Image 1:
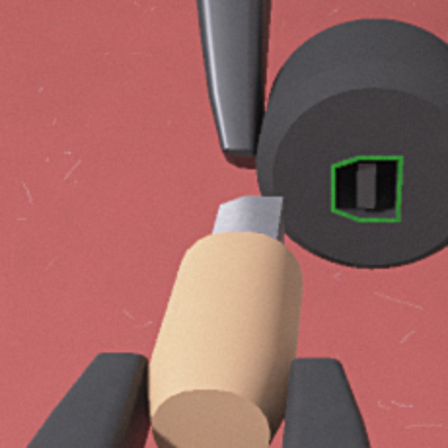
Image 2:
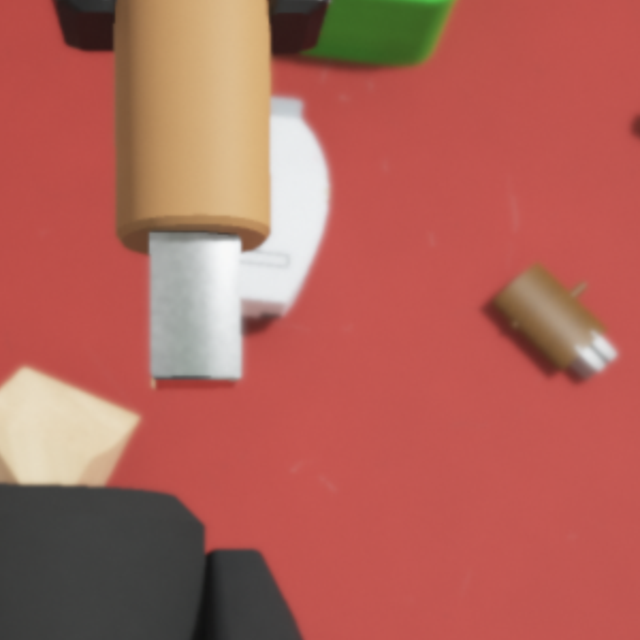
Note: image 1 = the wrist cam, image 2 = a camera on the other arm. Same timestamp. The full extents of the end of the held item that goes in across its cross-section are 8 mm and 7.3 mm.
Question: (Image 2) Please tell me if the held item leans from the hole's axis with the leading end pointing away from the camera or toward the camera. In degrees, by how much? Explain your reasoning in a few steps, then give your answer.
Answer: Leading end at [195, 384]
30 mm back along its center line: [191, 29]
If it were straight, that would be at [194, 41]
The difference has a component of 13.3 px toward the camera
At about 6.12 px/mm, that's 13.3 / 6.12 = 2.2 mm
Its tail end leans asin(2.2 / 30) = 4° that way, so its leading end points away from the camera
Answer: away, 4 degrees

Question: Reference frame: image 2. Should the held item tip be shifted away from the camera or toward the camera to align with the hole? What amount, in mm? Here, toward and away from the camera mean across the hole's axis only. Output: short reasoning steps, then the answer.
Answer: Image 2: leading end at [195, 384], hole at [36, 498]
Image 1: leading end at [253, 225], hole at [366, 189]
Let g be the gap along the axis, d the offset away from image 2's camera, and s the offset to the right in image 2
s ≈ 13.2 mm
In image 2 it looks 9.7 mm out along the axis: 1.0 g - 0.08 d + 0.01 s = 9.7
In image 1 it looks 4.5 mm out along the axis: 0.5 g + 0.86 d + 0.04 s = 4.5
Solving: g = 9.5 mm, d = -0.9 mm
Answer: away, 0.9 mm

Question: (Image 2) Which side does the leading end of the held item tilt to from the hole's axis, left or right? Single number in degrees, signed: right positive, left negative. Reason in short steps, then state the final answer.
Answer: Leading end at [195, 384]
30 mm back along its center line: [191, 29]
If it were straight, that would be at [194, 41]
The difference has a component of 5.0 px left
At about 11.7 px/mm, that's 5.0 / 11.7 = 0.4 mm
Its tail end leans asin(0.4 / 30) = 1° that way, so its leading end points right
Answer: 1

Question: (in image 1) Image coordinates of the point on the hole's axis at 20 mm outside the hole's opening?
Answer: [364, 282]

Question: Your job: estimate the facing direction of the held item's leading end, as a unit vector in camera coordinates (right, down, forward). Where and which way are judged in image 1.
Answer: [0.02, -0.54, 0.84]

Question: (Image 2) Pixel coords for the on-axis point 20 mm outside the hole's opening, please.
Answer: [39, 263]

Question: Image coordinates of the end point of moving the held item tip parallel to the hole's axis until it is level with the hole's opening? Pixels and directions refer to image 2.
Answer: [195, 498]

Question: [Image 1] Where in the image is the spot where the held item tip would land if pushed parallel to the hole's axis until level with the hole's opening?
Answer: [260, 184]

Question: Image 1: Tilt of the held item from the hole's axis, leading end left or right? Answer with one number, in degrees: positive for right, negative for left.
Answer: 0

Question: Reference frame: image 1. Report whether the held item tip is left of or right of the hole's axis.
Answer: left

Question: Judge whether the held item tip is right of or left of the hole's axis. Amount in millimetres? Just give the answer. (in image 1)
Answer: left, 13.2 mm
